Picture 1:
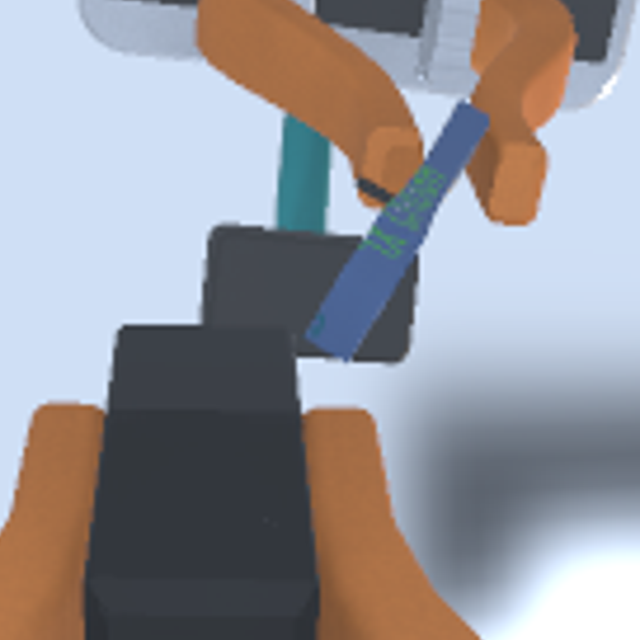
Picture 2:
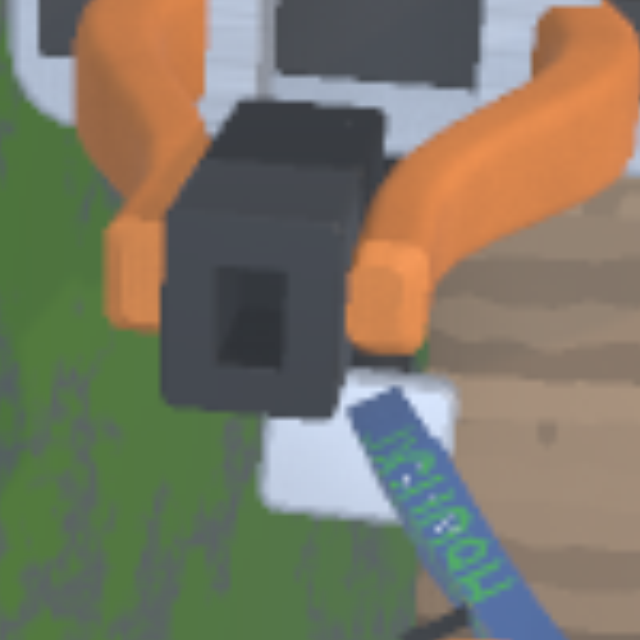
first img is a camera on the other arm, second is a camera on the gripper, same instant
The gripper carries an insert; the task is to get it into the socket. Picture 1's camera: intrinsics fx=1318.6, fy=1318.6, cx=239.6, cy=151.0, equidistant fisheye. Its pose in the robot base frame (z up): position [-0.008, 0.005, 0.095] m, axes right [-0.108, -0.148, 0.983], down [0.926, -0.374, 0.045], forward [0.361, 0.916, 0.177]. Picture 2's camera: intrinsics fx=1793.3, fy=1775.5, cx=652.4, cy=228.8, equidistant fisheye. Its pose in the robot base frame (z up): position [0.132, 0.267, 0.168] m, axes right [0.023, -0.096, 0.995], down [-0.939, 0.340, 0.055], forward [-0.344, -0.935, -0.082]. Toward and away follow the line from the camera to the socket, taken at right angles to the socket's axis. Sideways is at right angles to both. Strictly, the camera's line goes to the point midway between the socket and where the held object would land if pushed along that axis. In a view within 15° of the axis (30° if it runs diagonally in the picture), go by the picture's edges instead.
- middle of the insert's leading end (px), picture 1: (343, 319)
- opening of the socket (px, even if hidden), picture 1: (203, 413)
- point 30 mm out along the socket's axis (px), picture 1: (205, 280)
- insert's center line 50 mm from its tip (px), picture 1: (439, 171)
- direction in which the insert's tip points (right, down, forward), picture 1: [-0.33, 0.29, -0.90]
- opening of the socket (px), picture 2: (249, 319)
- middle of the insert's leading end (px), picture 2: (387, 433)
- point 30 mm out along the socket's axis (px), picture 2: (186, 463)
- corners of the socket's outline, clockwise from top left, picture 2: (215, 266), (285, 272), (282, 370), (214, 364)
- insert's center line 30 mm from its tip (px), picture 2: (484, 585)
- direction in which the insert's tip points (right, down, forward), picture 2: [-0.39, -0.31, 0.87]
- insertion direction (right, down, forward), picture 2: [-0.04, -0.34, 0.94]
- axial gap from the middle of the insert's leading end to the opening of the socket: 5.3 mm
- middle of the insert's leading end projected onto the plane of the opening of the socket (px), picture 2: (392, 409)
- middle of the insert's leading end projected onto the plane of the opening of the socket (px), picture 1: (348, 345)
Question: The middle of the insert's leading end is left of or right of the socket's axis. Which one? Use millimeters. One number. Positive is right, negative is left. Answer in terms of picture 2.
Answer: +15.9
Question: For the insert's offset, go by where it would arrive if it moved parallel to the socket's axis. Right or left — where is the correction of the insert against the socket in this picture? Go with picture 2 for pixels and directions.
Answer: Left
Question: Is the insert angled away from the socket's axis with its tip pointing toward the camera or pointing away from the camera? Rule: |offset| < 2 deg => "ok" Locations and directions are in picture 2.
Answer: away
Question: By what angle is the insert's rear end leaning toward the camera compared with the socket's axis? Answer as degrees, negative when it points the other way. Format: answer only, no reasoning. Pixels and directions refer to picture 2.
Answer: +8
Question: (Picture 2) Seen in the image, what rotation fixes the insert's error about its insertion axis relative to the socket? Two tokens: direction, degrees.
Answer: clockwise 24
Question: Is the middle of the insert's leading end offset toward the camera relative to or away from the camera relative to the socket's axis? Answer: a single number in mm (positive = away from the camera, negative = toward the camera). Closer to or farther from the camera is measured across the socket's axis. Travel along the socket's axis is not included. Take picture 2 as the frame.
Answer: +4.5
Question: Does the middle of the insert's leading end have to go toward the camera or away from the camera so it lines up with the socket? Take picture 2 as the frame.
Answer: toward
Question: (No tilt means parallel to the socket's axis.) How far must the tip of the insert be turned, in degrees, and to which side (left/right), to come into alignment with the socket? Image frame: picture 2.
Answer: 19 degrees, right
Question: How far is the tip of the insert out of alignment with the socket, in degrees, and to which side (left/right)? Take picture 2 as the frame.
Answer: 19 degrees, left
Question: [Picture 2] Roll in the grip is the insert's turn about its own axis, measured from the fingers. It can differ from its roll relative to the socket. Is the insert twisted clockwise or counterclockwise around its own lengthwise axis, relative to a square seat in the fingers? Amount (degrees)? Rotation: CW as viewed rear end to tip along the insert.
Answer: counterclockwise, 18 deg
